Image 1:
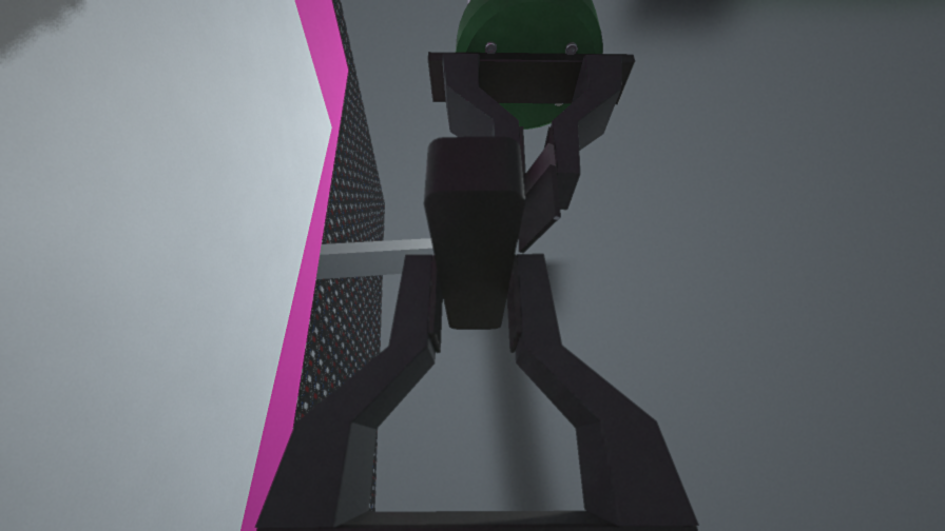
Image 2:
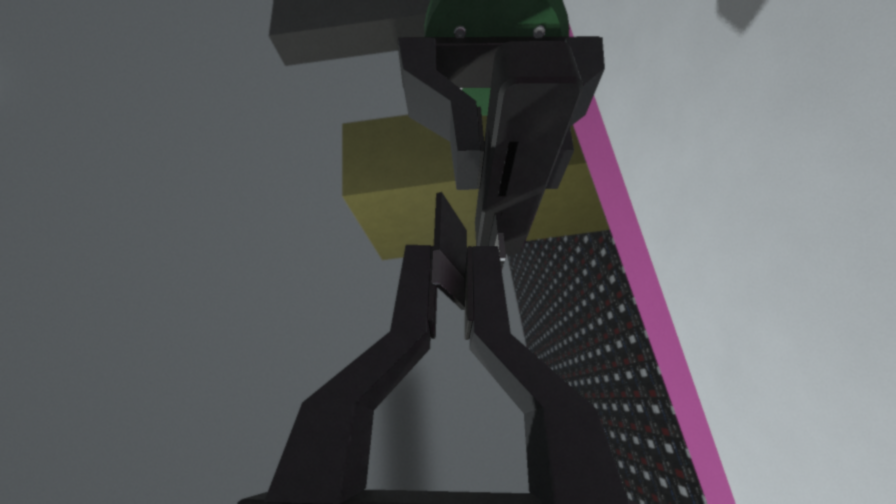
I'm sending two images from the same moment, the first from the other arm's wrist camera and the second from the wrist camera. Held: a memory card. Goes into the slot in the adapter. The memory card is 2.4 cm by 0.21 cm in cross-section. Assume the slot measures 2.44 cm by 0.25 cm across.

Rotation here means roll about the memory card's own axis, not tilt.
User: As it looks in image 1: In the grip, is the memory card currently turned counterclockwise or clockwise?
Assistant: Clockwise

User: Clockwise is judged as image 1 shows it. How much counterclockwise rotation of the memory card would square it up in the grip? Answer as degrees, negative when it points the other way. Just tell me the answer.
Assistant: 22

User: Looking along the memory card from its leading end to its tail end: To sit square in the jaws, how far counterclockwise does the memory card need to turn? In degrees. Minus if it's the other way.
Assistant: 22

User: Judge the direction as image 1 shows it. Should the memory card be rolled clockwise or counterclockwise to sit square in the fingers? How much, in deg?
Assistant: Counterclockwise, 22°
